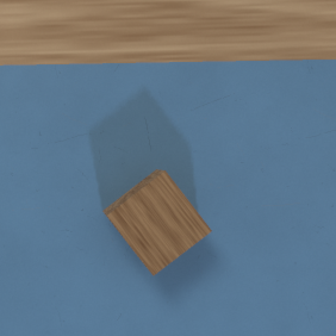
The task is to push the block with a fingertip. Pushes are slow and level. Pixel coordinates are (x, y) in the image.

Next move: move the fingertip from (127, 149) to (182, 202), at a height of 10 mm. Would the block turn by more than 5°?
Yes
